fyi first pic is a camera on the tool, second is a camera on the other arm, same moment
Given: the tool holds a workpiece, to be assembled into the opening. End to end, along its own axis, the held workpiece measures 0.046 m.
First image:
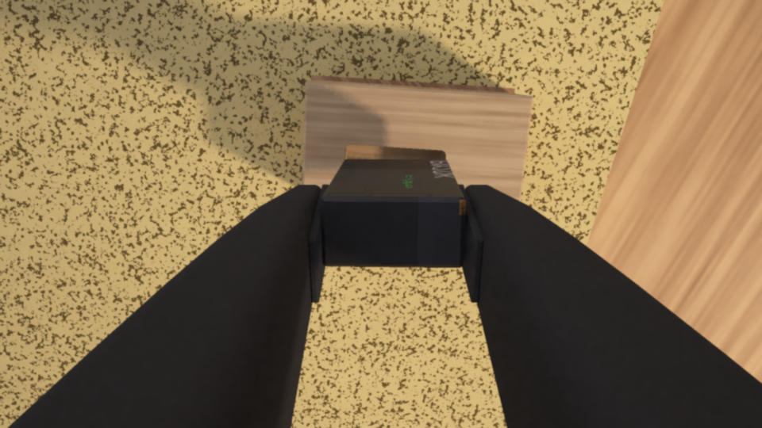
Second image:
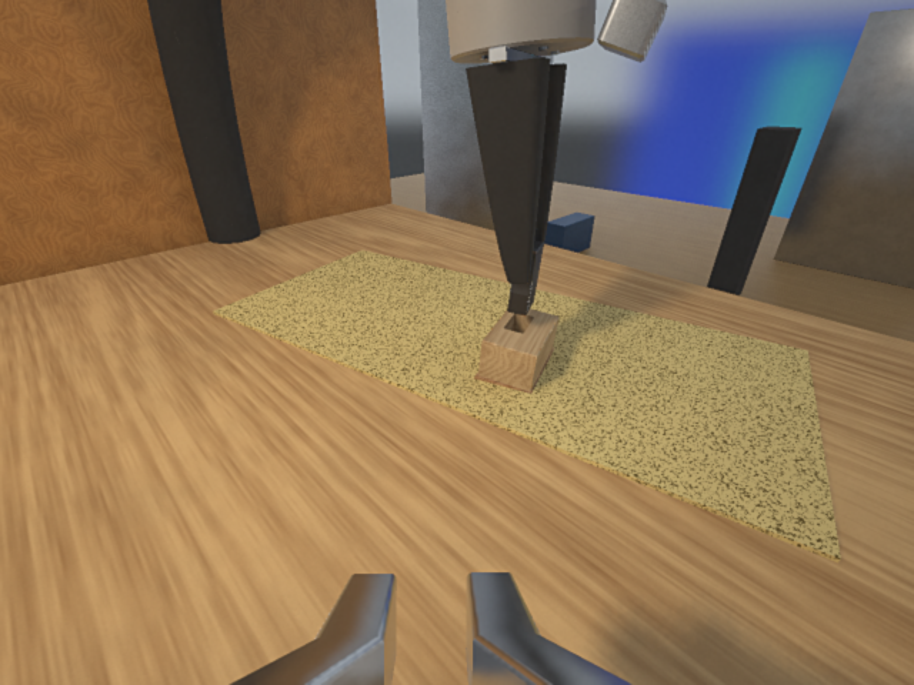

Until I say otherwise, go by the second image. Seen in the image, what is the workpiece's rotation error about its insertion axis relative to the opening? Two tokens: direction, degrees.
anticlockwise 4
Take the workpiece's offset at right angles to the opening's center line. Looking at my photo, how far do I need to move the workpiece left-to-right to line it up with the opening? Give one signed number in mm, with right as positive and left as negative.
+0.7 mm
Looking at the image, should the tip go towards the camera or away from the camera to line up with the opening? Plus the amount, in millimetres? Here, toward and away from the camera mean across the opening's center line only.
towards, 0.2 mm
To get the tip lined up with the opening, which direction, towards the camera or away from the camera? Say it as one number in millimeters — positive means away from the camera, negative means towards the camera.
-0.2
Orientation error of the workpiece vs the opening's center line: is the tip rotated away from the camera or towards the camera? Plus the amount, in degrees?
towards, 3°
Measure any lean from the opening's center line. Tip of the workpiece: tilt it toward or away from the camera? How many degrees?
Away, 3°
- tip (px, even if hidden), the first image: [395, 184]
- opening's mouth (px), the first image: [394, 174]
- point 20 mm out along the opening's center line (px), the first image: [396, 187]
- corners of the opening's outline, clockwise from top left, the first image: [345, 144], [446, 150], [441, 203], [342, 197]
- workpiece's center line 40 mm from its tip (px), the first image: [393, 224]
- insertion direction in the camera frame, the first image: [-0.01, -0.24, 0.97]
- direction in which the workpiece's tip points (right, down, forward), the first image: [0.04, -0.25, 0.97]
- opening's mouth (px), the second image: [519, 322]
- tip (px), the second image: [520, 307]
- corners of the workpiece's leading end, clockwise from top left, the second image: [516, 299], [532, 302], [525, 316], [508, 312]
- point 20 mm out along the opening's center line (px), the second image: [523, 298]
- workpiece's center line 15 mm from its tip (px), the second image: [523, 288]
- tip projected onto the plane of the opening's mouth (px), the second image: [518, 322]
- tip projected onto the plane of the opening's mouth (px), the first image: [393, 176]
